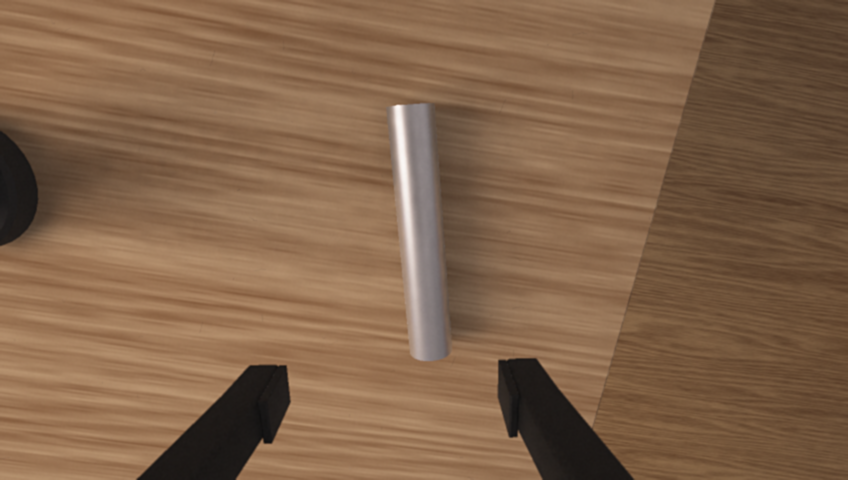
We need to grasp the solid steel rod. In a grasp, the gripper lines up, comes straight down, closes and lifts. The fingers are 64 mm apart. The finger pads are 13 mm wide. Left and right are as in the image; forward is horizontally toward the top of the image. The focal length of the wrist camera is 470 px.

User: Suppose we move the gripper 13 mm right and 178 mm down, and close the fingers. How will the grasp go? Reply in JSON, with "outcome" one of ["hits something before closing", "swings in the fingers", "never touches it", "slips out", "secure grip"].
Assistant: {"outcome": "secure grip"}

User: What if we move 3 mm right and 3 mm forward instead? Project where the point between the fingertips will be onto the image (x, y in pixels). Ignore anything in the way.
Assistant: (404, 371)

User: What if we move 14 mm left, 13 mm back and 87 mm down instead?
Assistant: (374, 308)
